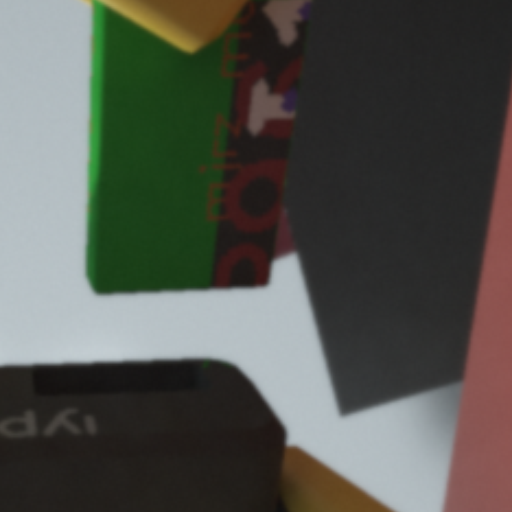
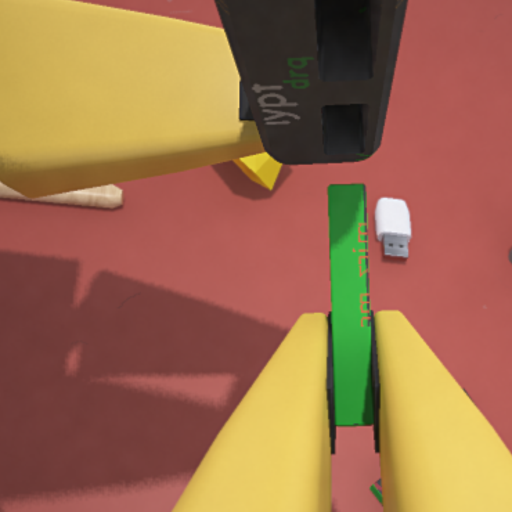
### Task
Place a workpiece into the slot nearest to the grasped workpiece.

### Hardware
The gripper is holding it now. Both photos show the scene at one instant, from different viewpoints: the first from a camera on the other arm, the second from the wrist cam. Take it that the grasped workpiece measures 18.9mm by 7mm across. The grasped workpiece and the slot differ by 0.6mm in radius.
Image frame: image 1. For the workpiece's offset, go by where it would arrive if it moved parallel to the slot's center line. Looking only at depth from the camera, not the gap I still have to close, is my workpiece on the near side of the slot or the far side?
It's on the far side.
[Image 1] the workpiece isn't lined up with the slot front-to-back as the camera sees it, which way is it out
back, away from the camera
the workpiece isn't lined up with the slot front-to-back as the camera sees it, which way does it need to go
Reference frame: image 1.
forward, toward the camera
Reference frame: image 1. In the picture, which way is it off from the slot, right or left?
right
